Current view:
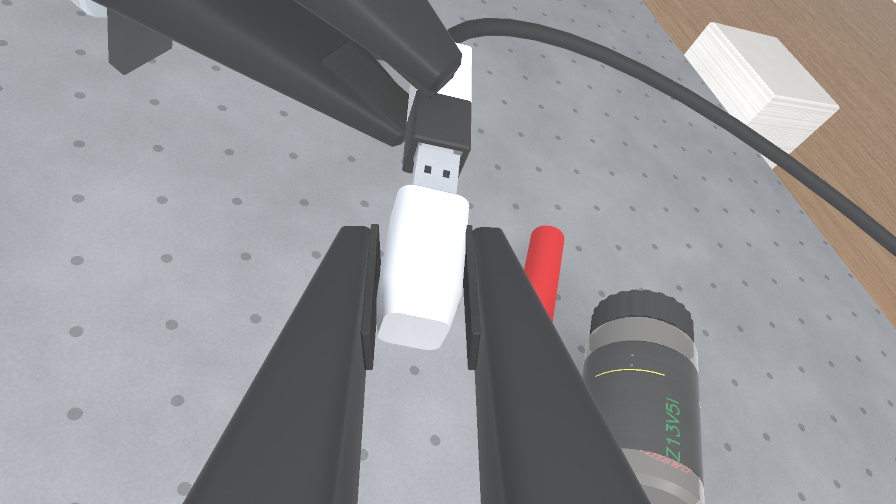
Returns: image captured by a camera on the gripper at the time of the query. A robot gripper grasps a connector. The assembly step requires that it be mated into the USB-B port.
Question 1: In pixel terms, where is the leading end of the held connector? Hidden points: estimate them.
[435, 162]
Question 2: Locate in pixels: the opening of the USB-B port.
[435, 160]
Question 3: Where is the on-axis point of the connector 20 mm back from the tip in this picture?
[424, 245]
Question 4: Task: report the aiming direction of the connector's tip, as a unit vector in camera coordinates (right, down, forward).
[0.08, -0.81, 0.58]
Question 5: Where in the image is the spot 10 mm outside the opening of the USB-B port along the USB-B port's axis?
[433, 201]
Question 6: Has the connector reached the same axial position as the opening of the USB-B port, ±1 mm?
Yes
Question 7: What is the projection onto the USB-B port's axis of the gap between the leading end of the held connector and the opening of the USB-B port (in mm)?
0
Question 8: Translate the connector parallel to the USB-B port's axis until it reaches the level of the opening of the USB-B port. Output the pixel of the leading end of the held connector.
[435, 160]
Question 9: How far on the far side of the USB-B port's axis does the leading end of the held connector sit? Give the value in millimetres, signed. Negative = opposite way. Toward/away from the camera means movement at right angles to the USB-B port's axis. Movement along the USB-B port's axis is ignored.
0
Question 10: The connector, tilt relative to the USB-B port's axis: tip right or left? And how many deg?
3° right
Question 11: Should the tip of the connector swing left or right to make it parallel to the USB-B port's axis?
Left
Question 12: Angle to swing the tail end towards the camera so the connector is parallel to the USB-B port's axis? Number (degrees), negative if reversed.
-1
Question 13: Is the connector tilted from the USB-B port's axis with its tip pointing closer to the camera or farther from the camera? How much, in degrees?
1° farther
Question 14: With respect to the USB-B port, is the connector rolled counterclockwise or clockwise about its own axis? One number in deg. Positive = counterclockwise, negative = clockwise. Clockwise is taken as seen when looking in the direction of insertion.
1
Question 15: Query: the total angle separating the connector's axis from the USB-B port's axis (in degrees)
3
